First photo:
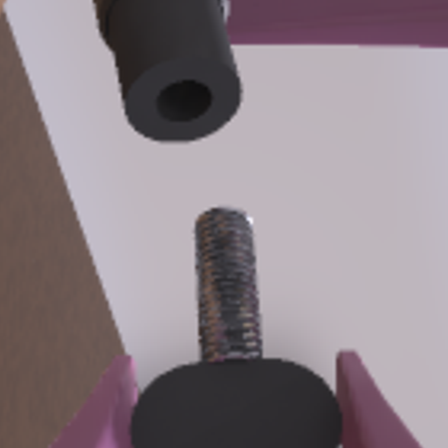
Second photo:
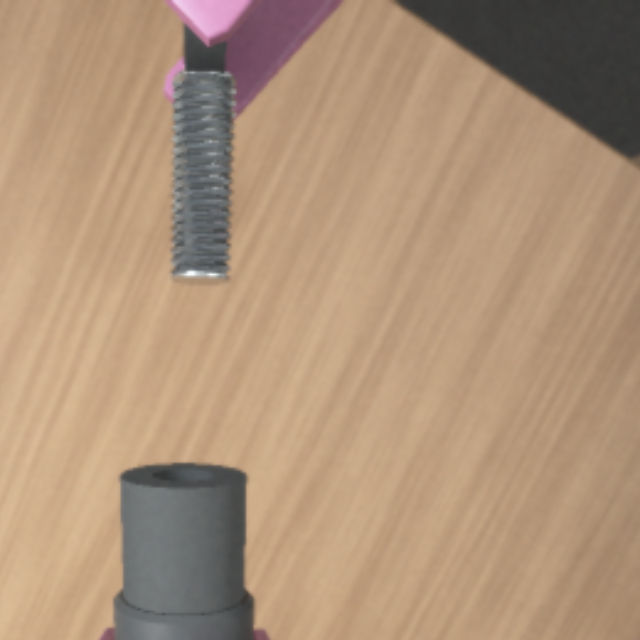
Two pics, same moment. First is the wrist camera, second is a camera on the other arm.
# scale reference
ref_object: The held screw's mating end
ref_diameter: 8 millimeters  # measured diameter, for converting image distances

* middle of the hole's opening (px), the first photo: (183, 101)
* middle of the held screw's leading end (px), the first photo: (223, 223)
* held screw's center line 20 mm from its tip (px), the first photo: (231, 350)
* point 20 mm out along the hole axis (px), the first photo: (208, 206)
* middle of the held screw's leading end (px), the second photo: (200, 281)
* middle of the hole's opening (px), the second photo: (183, 474)
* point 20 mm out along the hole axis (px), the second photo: (182, 323)
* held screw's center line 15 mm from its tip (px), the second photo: (202, 153)
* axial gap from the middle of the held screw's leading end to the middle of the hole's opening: 25 mm
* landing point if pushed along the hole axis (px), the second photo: (200, 476)
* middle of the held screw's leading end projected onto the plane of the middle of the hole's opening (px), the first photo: (190, 89)
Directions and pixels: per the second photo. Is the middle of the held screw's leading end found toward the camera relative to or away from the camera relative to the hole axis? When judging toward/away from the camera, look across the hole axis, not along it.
toward
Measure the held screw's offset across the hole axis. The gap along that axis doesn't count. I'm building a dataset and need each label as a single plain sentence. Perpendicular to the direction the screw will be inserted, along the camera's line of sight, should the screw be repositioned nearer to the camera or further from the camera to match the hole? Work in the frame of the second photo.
It should be repositioned further from the camera.
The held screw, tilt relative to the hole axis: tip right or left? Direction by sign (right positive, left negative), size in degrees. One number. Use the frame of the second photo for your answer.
-1
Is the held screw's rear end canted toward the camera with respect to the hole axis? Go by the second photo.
no
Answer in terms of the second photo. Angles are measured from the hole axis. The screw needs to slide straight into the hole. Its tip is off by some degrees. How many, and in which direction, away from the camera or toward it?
8 degrees, toward the camera.
